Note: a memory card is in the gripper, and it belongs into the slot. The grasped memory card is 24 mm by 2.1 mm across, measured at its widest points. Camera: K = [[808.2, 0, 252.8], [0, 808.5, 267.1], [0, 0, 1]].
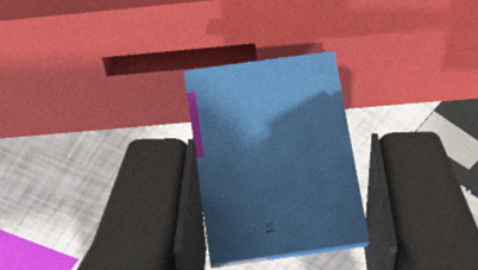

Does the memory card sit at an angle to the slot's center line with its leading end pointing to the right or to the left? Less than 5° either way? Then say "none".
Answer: left
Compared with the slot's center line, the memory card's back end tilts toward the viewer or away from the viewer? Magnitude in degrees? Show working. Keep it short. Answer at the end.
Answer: If it were straight, the memory card would be seen about 30° from end-on
It's seen about 62° from end-on
Its back end leans 62 - 30 = 32° away from the viewer, so its leading end points toward the viewer
Answer: 32° away
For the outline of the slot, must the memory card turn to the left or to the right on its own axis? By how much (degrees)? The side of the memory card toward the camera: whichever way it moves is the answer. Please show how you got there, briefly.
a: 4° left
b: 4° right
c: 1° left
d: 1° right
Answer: Across its leading end, its midline runs from (184, 73) to (333, 53)
Matched to the slot, that would run from (184, 75) to (333, 50)
So it's rolled about 4° to the right
Answer: a
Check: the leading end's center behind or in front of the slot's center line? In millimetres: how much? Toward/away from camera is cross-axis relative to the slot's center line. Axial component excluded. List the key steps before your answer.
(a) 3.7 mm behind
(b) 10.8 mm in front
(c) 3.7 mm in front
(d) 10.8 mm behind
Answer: Leading end at (259, 63), slot at (179, 60)
Gap along the axis ≈ 4.8 mm
Pushed straight in, it lands at (259, 48)
Its miss has a component of 20.1 px toward the viewer
Scale that way ≈ 5.49 px/mm
Offset = 20.1 / 5.49 = 3.7 mm
Answer: c
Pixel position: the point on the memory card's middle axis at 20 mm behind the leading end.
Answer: (277, 180)
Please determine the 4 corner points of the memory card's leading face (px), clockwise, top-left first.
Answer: (183, 70), (334, 49), (332, 56), (184, 76)
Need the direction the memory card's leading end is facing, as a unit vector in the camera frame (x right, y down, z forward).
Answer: [-0.14, -0.96, 0.24]
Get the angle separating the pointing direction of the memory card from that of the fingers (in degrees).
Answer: 34
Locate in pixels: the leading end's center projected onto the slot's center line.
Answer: (177, 75)
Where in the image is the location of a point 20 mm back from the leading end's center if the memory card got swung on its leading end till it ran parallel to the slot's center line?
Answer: (257, 135)
